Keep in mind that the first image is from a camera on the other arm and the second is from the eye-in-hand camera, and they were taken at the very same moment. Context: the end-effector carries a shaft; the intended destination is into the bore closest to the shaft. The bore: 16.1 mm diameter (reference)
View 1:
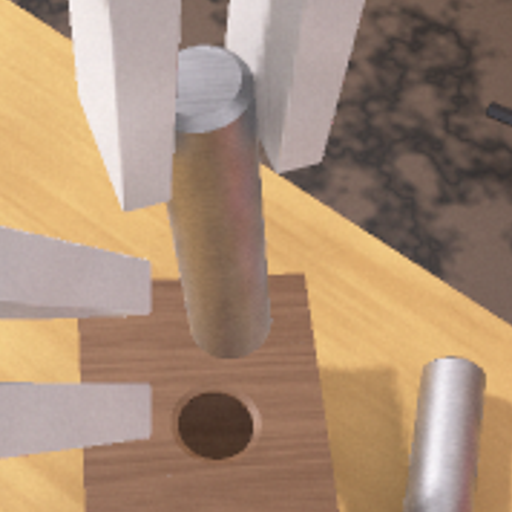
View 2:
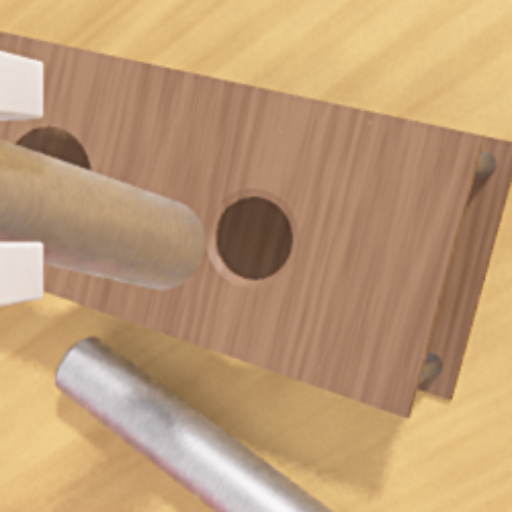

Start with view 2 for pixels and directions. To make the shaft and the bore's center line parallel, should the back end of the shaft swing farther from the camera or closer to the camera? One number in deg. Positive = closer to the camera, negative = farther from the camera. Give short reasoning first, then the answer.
Leading end at (168, 246)
30 mm back along its center line: (74, 219)
If it were straight, that would be at (74, 249)
The difference has a component of 0.1 px closer to the camera
At about 5.76 px/mm, that's 0.1 / 5.76 = 0.0 mm
Its back end leans asin(0.0 / 30) = 0° that way
Answer: 0

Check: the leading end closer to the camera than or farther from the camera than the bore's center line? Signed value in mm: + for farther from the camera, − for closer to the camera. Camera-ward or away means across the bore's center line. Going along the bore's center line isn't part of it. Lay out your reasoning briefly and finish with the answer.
View 2: leading end at (168, 246), bore at (251, 238)
View 1: leading end at (230, 326), bore at (215, 423)
Let g be the gap along the axis, d the offset away from view 2's camera, and s the offset downward in view 2
s ≈ 0.9 mm
In view 2 it looks 13.7 mm out along the axis: 0.4 g + 0.92 d = 13.7
In view 1 it looks 18.1 mm out along the axis: 0.46 g - 0.78 d + 0.43 s = 18.1
Solving: g = 36.7 mm, d = -1.1 mm
Answer: -1.1

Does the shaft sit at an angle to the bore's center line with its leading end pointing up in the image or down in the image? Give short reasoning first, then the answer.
Leading end at (168, 246)
30 mm back along its center line: (74, 219)
If it were straight, that would be at (74, 249)
The difference has a component of 30.3 px up in the image
At about 6.75 px/mm, that's 30.3 / 6.75 = 4.5 mm
Its back end leans asin(4.5 / 30) = 9° that way, so its leading end points down in the image
Answer: Down
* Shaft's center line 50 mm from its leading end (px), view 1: (209, 166)
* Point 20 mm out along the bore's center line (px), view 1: (222, 376)
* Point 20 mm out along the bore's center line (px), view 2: (205, 239)
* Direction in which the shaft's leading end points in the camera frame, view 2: [0.56, 0.15, 0.81]
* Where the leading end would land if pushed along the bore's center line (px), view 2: (256, 242)
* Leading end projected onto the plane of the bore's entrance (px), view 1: (217, 417)
